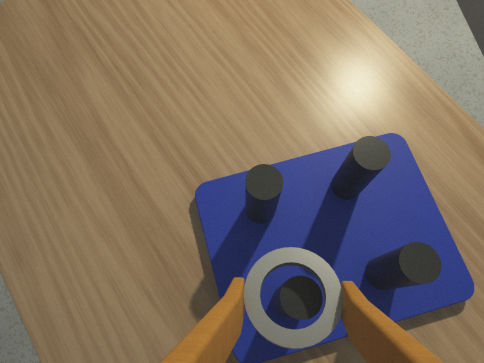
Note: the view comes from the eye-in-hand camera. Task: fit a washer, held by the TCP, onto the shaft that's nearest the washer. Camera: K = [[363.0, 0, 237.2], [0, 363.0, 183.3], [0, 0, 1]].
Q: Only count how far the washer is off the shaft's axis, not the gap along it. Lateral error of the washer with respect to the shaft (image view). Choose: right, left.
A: Left
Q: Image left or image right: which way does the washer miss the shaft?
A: Image left
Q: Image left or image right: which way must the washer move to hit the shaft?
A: Image right
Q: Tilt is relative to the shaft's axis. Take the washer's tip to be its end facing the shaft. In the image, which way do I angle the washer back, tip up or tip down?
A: Tip up
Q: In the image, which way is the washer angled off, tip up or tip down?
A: Tip down
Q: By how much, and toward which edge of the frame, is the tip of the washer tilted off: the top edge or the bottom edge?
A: 8.7° toward the bottom edge
